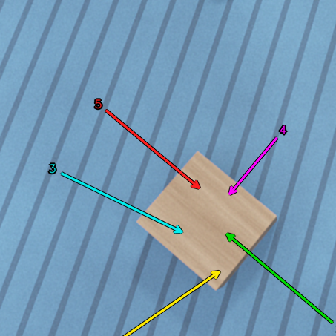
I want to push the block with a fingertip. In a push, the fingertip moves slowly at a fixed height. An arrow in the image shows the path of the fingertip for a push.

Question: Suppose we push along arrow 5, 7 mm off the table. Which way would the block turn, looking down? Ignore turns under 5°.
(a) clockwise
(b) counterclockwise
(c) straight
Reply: a
